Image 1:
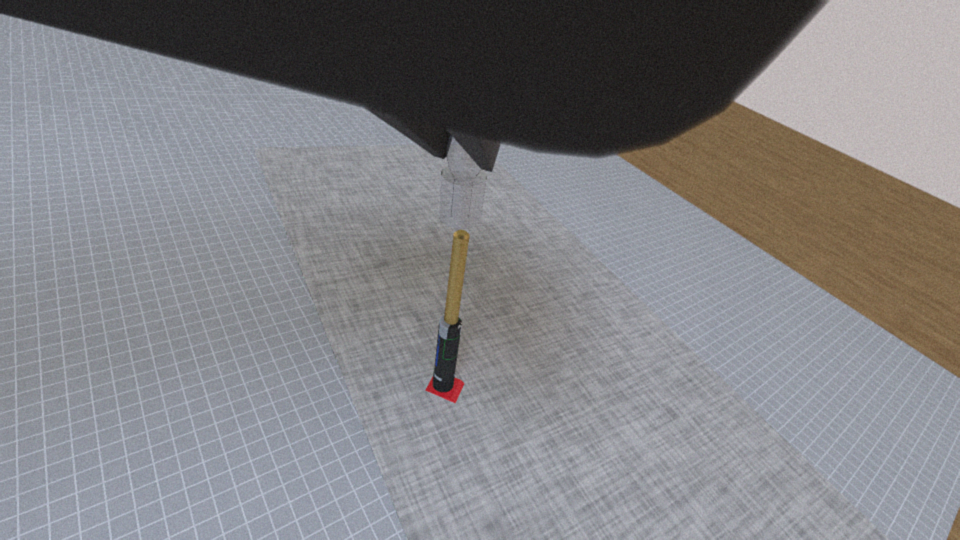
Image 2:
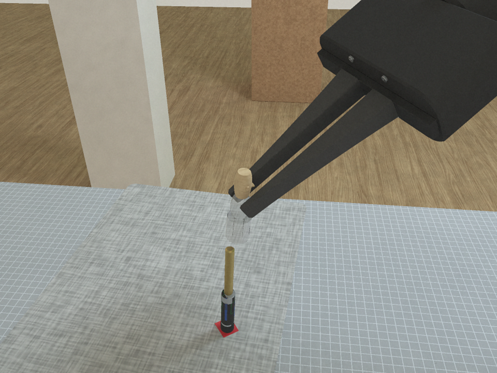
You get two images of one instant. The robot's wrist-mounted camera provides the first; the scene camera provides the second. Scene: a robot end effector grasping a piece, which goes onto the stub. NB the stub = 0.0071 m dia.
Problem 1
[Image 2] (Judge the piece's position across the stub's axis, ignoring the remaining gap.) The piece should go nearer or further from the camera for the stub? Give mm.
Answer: Nearer, 3.0 mm.
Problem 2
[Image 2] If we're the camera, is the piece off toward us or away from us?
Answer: away from us
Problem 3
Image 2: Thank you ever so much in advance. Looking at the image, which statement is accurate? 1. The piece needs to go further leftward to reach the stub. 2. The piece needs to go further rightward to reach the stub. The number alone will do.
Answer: 1
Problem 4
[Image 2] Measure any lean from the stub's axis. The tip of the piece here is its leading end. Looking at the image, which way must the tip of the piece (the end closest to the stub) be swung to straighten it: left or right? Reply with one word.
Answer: right
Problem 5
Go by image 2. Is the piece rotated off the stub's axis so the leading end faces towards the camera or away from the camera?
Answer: Towards
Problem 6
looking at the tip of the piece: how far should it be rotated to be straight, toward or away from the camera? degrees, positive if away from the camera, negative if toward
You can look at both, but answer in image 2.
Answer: +2°
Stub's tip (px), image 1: [461, 232]
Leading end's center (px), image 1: [459, 217]
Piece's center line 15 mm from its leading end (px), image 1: [463, 185]
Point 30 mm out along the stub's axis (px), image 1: [469, 168]
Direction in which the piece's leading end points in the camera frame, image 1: [-0.11, 0.77, 0.62]
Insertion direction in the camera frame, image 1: [-0.13, 0.80, 0.58]
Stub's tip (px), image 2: [229, 248]
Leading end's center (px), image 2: [237, 235]
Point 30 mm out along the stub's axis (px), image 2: [230, 219]
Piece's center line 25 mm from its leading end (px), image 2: [240, 209]
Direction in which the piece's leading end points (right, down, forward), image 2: [-0.09, 0.79, 0.60]
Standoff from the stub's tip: 10.8 mm
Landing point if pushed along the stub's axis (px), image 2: [236, 245]
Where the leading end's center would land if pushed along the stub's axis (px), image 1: [457, 239]
